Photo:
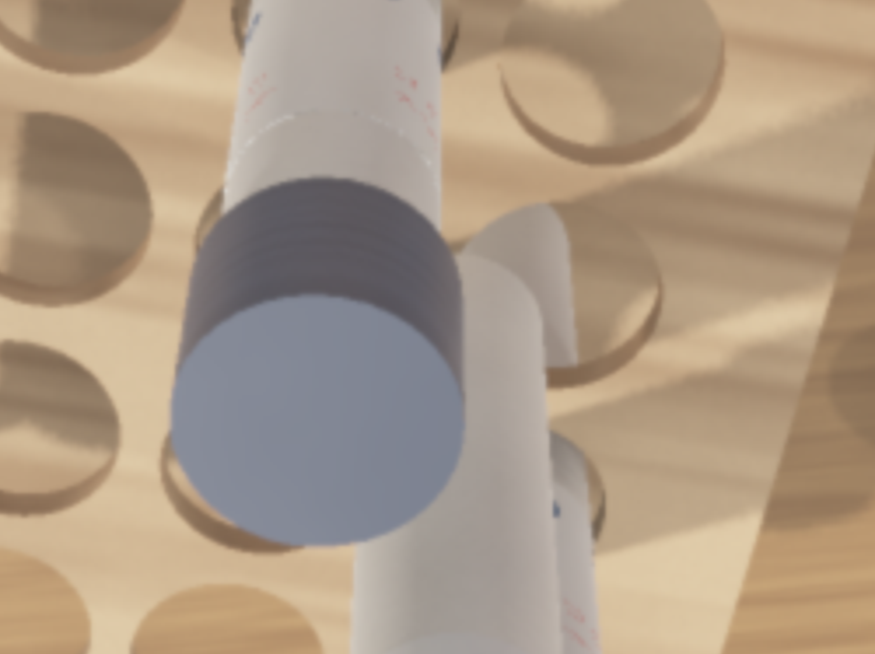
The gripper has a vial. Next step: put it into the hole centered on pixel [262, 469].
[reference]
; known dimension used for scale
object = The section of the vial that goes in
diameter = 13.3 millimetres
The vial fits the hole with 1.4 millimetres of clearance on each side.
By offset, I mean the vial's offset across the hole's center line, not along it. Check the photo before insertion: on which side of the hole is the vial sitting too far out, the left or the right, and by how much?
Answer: The right, 14 mm
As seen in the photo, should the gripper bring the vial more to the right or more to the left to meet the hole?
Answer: It should bring it more to the left.
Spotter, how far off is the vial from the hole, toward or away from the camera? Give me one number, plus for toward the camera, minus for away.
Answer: +14 mm
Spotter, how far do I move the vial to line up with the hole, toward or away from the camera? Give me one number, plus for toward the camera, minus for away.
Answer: -14 mm
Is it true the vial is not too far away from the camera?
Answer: Yes
